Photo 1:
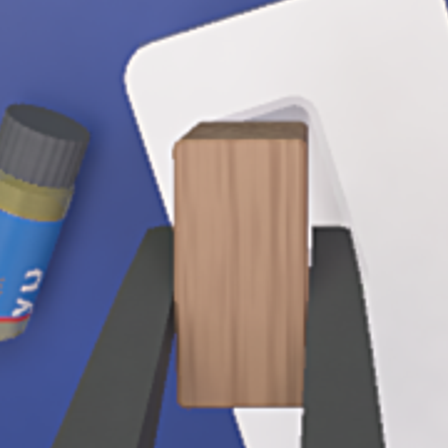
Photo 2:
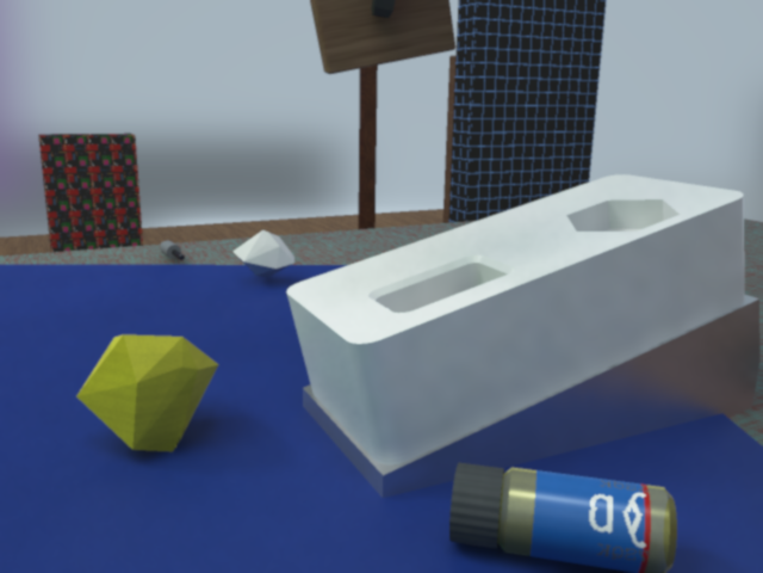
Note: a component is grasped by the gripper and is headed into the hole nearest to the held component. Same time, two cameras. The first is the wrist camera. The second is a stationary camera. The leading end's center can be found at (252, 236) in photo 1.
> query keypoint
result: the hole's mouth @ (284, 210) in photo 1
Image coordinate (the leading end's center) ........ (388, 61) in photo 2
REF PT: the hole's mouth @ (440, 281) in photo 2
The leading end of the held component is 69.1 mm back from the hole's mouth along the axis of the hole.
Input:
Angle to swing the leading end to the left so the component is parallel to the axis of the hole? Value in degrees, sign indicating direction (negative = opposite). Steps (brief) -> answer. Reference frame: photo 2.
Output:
Leading end at (388, 61)
10 mm back along its center line: (382, 24)
If it were straight, that would be at (381, 24)
The difference has a component of 0.4 px to the right
At about 3.62 px/mm, that's 0.4 / 3.62 = 0.1 mm
Its back end leans asin(0.1 / 10) = 1° that way, so its leading end points to the left
Answer: -1
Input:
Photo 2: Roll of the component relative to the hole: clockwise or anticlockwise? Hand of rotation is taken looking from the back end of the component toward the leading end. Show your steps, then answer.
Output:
Across its leading end, its midline runs from (328, 73) to (447, 50)
Matched to the hole, that would run from (332, 73) to (441, 50)
So it's rolled about 17° clockwise
Answer: Clockwise
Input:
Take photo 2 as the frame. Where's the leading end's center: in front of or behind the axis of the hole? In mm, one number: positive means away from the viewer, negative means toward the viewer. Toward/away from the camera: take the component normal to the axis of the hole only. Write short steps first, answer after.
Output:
Leading end at (388, 61), hole at (440, 281)
Gap along the axis ≈ 69.1 mm
Pushed straight in, it lands at (429, 286)
Its miss has a component of 2.5 px toward the viewer
Scale that way ≈ 1.15 px/mm
Offset = 2.5 / 1.15 = 2.2 mm
Answer: -2.2
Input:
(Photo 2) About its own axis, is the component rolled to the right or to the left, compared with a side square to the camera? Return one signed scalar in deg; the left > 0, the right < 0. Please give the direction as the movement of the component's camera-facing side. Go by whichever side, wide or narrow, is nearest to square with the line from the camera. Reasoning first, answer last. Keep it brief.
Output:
Across its leading end, its midline runs from (328, 73) to (447, 50)
Square to the camera, that would run from (328, 73) to (449, 50)
So it's rolled about 9° to the right
Answer: -9
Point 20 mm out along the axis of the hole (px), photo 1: (279, 223)
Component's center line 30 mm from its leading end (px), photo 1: (242, 270)
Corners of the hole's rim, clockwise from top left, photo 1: (203, 133), (304, 101), (363, 287), (263, 318)
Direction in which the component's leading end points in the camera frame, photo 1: [-0.02, -0.14, 0.99]
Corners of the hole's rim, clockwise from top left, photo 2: (371, 293), (474, 255), (511, 270), (401, 312)
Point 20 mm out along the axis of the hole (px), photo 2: (430, 222)
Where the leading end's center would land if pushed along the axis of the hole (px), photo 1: (276, 190)
